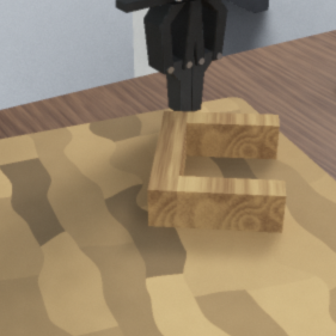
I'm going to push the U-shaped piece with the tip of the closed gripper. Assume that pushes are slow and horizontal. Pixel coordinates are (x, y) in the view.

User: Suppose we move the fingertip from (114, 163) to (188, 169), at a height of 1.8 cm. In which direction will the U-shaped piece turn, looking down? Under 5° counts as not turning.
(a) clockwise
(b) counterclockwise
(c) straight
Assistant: b

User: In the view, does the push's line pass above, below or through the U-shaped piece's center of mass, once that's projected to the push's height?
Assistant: Below it

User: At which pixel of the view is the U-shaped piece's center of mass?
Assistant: (203, 165)
